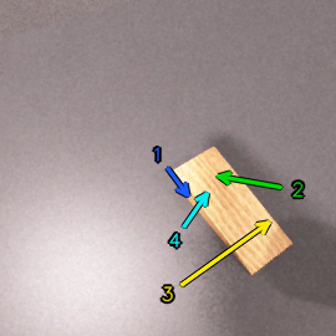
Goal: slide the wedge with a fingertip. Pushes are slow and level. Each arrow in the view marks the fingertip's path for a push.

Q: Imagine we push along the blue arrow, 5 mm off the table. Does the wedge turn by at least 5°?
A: Yes.
